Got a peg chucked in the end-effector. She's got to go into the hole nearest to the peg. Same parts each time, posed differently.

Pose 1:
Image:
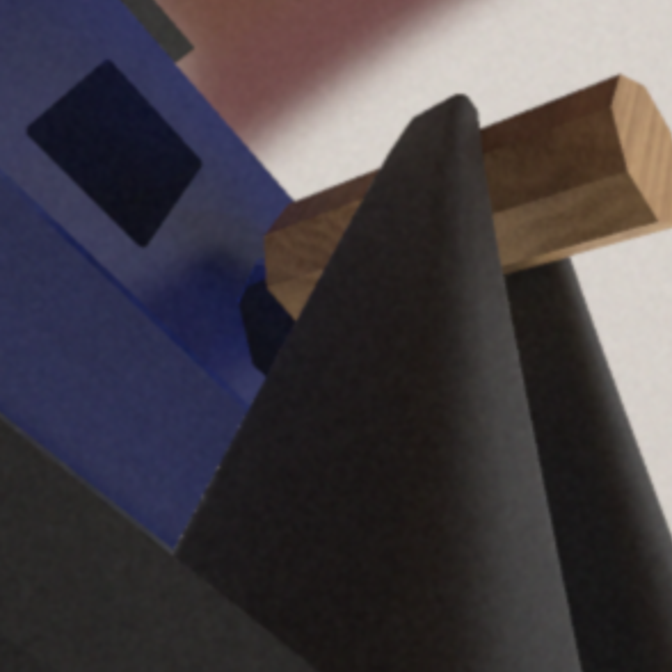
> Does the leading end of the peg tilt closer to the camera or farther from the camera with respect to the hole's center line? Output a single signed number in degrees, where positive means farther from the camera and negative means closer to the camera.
12.5
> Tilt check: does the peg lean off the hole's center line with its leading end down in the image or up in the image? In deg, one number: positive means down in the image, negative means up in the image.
-6.2
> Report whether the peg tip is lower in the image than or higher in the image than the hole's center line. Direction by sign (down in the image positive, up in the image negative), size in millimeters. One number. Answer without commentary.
-9.4
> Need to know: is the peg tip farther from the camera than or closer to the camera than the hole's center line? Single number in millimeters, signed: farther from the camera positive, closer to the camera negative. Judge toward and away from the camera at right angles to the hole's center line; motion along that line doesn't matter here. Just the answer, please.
-0.4
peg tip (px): [312, 262]

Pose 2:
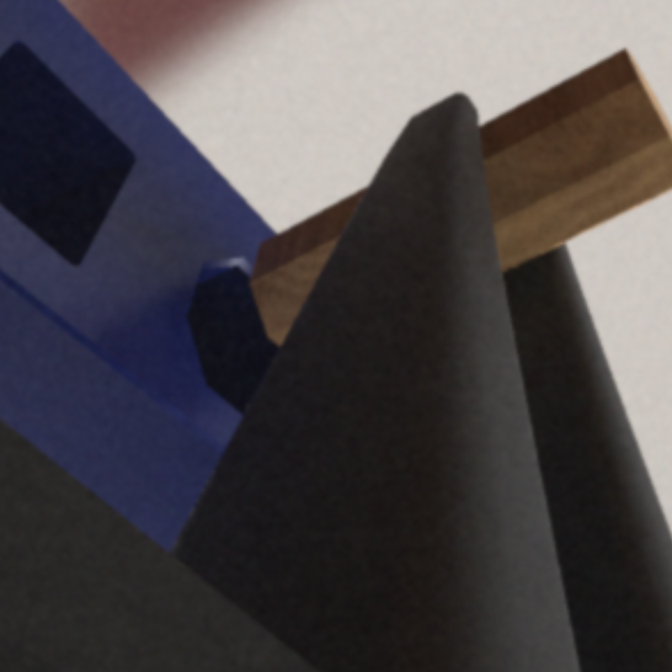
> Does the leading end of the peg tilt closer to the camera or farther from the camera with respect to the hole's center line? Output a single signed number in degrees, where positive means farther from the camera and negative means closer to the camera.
2.6
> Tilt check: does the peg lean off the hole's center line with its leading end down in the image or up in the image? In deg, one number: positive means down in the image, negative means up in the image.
2.4
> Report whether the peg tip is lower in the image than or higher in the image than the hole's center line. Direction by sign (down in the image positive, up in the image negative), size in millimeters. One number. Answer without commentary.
-1.9
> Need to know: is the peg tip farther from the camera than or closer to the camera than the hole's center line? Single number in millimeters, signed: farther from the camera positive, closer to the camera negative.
2.6
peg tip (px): [296, 300]

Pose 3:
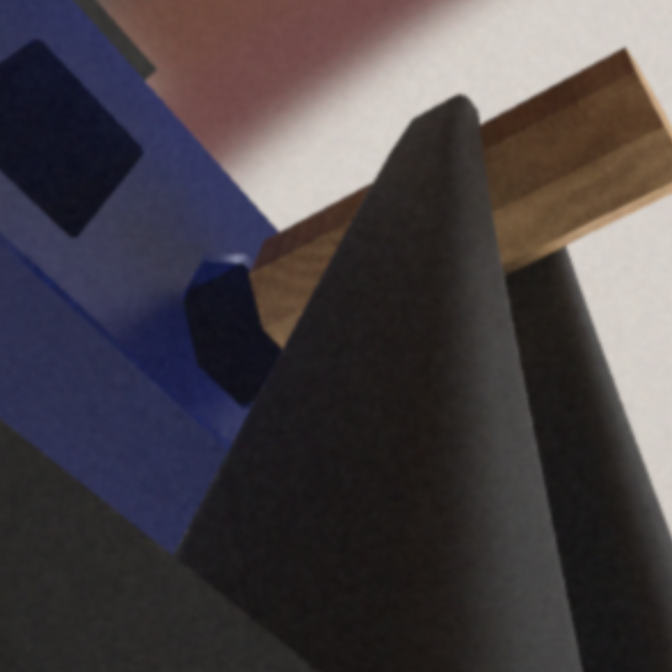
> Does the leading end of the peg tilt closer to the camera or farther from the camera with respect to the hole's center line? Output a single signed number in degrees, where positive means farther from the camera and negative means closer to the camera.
0.0
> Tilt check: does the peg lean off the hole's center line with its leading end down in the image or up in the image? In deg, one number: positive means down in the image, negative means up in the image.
0.0
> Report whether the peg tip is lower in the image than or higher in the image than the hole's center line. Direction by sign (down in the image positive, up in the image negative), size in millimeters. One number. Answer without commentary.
0.0
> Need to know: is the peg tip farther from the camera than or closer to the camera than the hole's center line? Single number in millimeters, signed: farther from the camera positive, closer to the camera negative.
0.0
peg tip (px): [296, 300]

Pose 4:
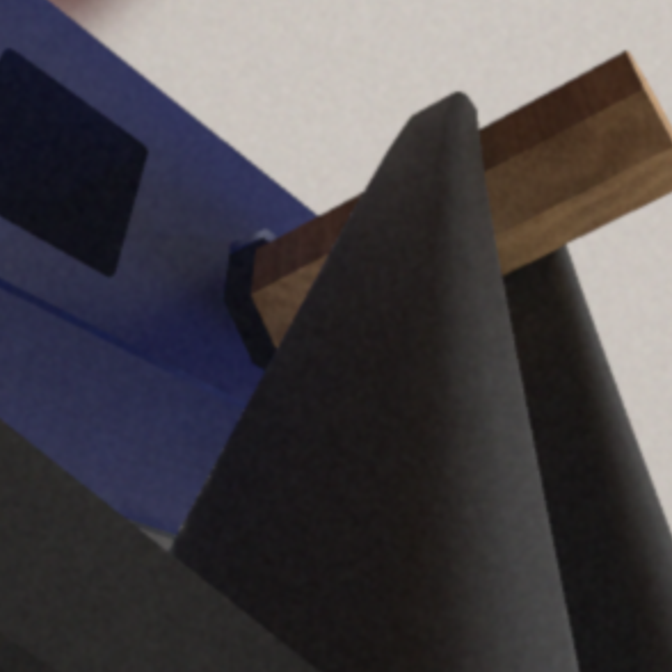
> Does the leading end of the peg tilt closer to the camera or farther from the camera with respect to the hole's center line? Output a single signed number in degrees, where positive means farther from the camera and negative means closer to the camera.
0.1
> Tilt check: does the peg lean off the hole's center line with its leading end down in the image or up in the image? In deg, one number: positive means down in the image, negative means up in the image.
0.1
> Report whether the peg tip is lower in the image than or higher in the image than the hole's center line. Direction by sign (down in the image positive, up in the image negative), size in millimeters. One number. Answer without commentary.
0.3
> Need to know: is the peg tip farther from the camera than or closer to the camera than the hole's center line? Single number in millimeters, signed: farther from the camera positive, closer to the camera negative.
0.4
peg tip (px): [297, 300]

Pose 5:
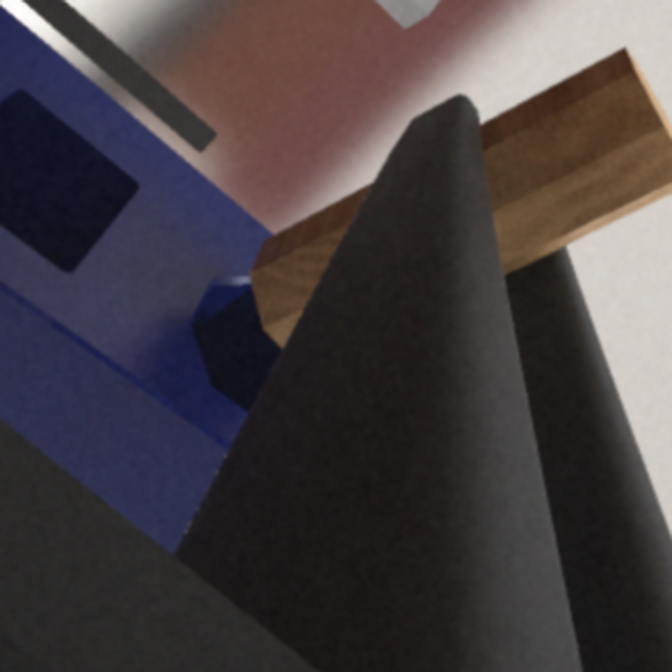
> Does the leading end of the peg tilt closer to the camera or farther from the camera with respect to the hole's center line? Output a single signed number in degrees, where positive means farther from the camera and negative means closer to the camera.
-3.1
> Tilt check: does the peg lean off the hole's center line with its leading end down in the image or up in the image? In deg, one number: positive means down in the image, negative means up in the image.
-9.1
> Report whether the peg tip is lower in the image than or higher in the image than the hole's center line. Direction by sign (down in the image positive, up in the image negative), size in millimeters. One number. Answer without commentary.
-2.4
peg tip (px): [296, 300]

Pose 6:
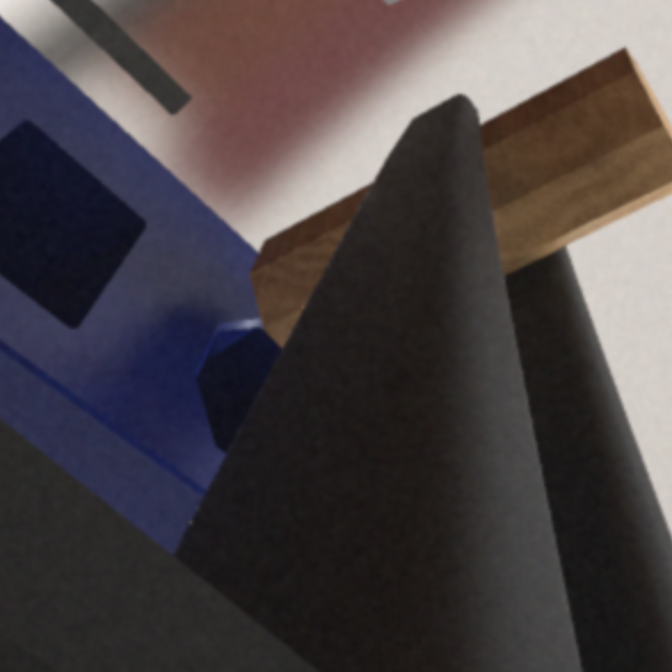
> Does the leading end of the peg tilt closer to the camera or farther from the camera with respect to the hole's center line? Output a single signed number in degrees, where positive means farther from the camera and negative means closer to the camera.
-2.7
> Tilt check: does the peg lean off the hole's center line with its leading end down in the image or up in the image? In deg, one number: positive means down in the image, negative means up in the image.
-4.7
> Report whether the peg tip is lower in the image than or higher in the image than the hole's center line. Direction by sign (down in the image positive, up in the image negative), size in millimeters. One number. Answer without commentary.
-10.9
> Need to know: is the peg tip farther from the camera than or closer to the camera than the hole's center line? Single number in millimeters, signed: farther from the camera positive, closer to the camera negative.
3.8
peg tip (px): [296, 300]

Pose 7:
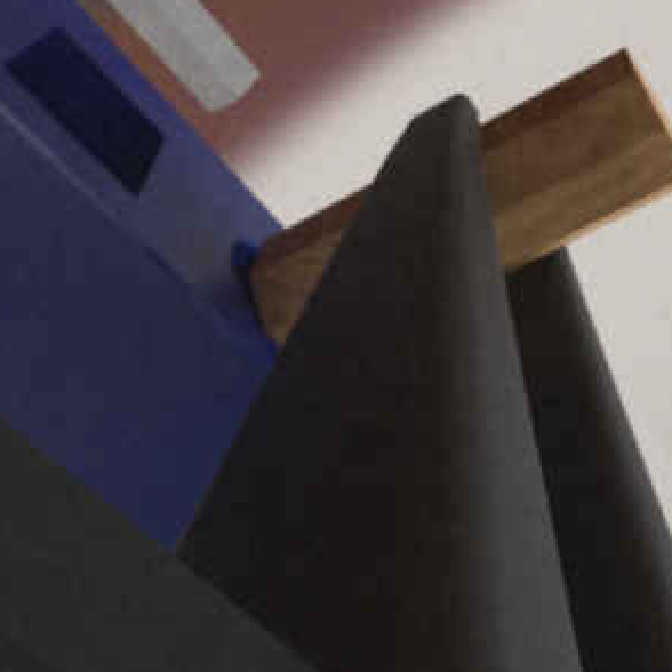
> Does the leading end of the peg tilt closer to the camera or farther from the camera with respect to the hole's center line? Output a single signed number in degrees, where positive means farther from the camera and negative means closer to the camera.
13.2
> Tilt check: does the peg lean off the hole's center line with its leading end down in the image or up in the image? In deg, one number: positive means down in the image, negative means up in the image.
-7.7
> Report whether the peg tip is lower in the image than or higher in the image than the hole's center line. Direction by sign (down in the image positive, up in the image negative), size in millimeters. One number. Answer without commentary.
1.5
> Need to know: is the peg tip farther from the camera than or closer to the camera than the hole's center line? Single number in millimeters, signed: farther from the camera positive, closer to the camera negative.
-3.2
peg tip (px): [296, 300]

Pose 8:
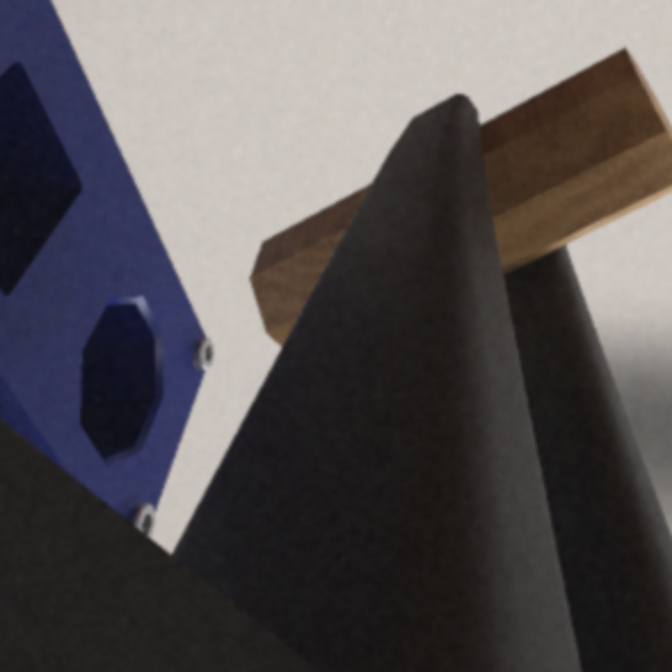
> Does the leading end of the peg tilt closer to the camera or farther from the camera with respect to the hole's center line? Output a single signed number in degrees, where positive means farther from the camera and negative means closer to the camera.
17.0
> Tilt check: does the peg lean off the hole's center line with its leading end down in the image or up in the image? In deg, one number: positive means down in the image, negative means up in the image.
17.3
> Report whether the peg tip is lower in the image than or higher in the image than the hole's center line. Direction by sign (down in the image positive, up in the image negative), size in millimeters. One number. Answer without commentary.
-9.4
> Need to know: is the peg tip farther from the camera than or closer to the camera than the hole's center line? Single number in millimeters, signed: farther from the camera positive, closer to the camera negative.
-6.4
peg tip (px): [296, 300]
